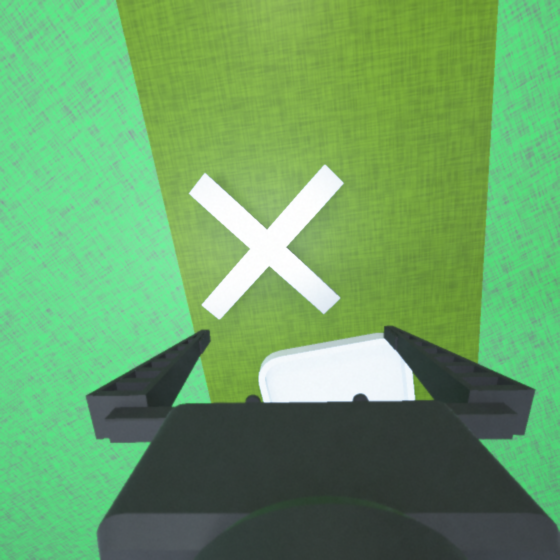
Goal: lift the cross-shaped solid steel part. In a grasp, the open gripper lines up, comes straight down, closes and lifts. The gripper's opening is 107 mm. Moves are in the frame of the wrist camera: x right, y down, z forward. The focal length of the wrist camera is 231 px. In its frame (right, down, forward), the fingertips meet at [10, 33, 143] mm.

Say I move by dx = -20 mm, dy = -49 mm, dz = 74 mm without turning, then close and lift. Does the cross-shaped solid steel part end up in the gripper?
Yes

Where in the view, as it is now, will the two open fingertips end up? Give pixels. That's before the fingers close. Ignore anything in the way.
[212, 264] and [326, 261]

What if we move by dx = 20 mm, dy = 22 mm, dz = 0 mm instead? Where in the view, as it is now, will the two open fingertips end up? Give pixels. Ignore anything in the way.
[241, 369] and [415, 366]

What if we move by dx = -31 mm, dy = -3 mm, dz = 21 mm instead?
[176, 323] and [326, 320]
